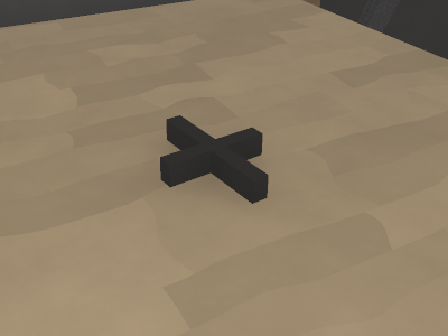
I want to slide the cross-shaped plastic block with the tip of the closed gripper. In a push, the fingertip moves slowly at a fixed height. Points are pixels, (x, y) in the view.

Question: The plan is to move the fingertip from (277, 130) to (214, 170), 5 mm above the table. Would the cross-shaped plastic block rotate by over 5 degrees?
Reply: Yes
